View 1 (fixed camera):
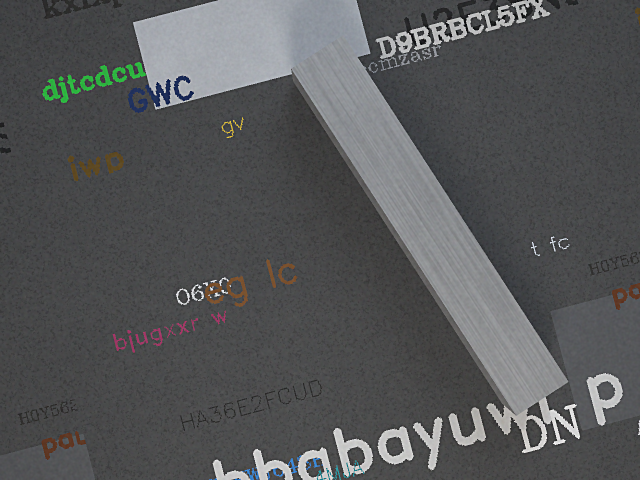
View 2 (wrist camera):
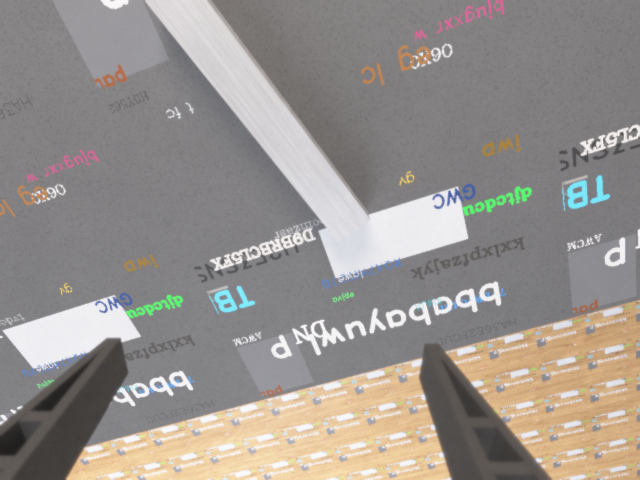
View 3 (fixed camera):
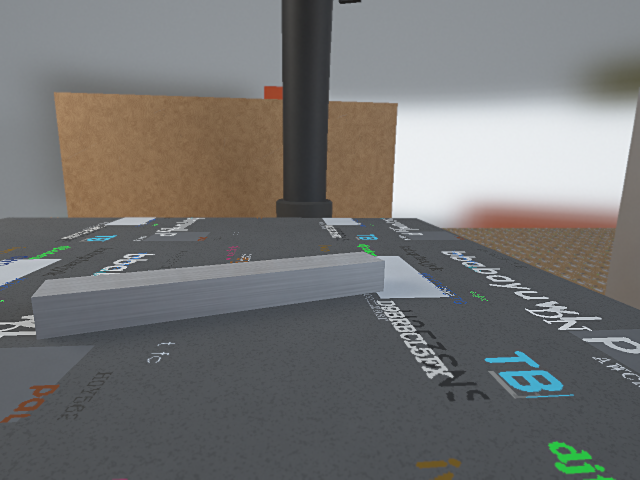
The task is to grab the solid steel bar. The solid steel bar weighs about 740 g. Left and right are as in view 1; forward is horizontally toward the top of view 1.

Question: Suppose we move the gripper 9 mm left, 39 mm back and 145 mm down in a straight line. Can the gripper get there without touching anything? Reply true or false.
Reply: true
